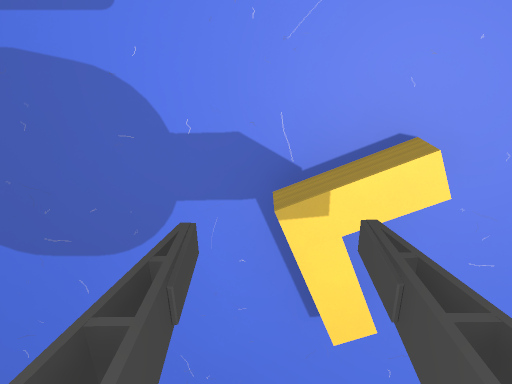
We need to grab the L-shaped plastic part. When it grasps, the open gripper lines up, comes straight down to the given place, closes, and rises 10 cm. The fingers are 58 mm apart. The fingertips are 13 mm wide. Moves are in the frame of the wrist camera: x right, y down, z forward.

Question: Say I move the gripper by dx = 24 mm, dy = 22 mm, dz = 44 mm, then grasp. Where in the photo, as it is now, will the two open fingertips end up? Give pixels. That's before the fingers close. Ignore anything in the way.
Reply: [262, 271] and [382, 270]

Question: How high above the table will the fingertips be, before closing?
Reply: 16 mm

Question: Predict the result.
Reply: It's held firmly, and lifts cleanly.
